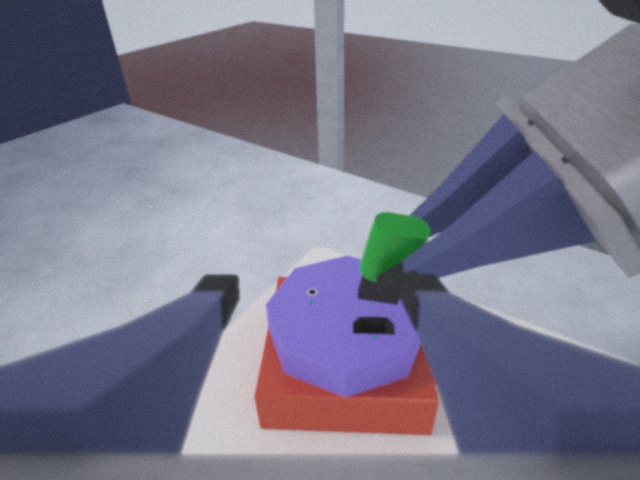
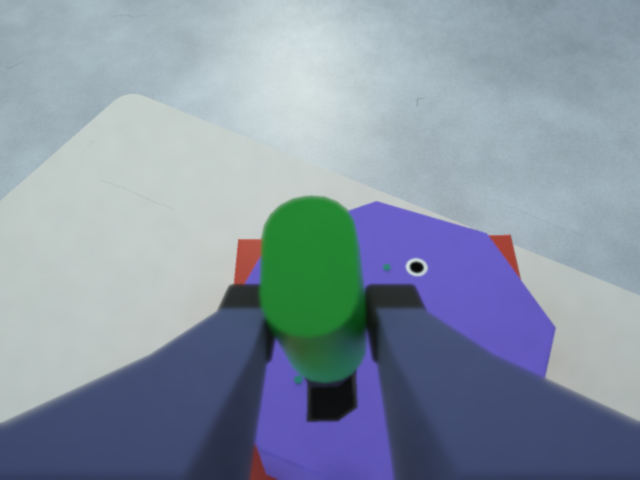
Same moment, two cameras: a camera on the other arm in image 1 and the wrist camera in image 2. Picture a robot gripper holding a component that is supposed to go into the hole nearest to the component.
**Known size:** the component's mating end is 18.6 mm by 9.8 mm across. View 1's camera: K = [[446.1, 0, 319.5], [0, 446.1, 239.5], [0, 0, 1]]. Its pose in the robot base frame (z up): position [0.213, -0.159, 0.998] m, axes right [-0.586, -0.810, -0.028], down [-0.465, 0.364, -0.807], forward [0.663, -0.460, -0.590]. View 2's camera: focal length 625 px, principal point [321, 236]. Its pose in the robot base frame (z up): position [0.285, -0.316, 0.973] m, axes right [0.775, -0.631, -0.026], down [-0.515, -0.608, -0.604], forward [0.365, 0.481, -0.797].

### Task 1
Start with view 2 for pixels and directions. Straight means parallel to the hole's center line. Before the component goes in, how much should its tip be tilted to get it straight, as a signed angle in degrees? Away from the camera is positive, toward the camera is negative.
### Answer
-11°

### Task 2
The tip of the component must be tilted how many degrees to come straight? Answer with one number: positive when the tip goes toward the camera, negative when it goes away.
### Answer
+11°

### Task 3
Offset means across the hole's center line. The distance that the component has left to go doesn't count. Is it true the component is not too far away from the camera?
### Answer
Yes

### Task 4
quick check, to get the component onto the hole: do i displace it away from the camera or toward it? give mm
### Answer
away from the camera, 1 mm

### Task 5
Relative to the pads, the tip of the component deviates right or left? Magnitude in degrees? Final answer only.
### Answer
right, 6°
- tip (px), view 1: [376, 294]
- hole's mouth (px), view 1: [373, 325]
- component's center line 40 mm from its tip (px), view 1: [400, 229]
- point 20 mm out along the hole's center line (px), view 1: [375, 295]
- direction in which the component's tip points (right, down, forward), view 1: [-0.16, 0.74, 0.65]
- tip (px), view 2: [332, 342]
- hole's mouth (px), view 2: [331, 379]
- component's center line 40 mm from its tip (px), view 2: [310, 268]
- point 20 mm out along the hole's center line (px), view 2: [330, 339]
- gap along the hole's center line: 20 mm
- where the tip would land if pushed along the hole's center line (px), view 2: [333, 382]
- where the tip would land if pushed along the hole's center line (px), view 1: [375, 324]
